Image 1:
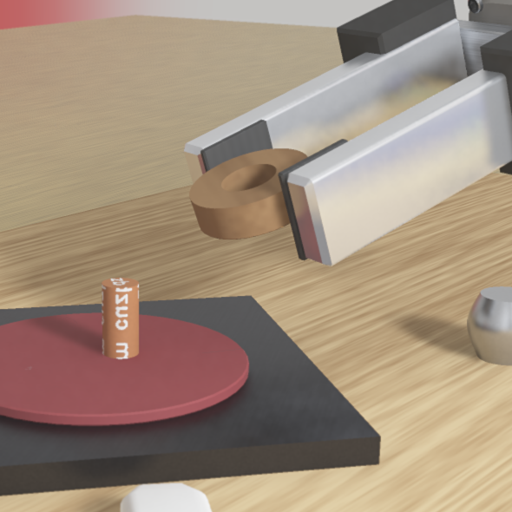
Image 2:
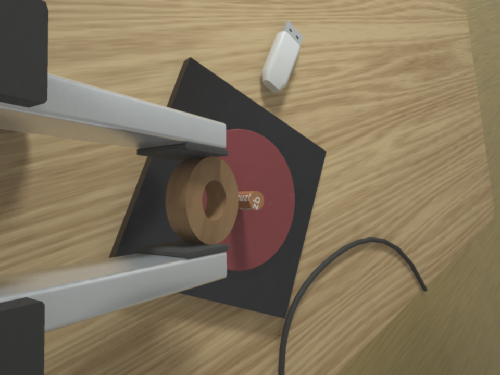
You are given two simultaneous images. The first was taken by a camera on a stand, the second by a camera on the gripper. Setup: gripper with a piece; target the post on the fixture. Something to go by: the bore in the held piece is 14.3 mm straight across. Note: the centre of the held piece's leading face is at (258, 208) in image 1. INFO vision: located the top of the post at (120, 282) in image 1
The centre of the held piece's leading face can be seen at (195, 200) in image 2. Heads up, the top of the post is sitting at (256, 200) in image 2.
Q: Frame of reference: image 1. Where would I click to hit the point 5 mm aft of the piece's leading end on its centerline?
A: (253, 191)
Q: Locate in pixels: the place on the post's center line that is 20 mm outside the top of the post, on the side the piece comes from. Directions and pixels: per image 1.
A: (119, 200)
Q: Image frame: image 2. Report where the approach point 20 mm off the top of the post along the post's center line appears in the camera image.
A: (286, 200)
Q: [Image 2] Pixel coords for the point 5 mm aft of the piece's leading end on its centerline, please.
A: (205, 200)
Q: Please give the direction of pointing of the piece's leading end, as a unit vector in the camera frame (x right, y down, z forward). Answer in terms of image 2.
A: [-0.86, 0.01, 0.51]
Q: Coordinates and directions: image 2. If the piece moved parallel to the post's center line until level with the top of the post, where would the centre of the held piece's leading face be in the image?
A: (178, 200)
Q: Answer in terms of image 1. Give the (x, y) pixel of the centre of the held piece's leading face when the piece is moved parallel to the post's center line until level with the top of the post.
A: (257, 260)
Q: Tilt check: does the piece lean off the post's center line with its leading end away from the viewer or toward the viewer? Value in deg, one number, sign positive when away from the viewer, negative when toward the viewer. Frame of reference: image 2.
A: -21.2
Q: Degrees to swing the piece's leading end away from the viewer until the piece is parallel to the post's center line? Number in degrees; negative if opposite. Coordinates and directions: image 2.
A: +21.2
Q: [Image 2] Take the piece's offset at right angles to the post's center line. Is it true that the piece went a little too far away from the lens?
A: No
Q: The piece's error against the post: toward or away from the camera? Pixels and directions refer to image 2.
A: Toward
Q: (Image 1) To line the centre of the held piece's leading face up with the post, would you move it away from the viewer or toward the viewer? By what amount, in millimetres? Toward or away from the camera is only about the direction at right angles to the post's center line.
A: toward, 22 mm
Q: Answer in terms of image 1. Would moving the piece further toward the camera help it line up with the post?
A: Yes
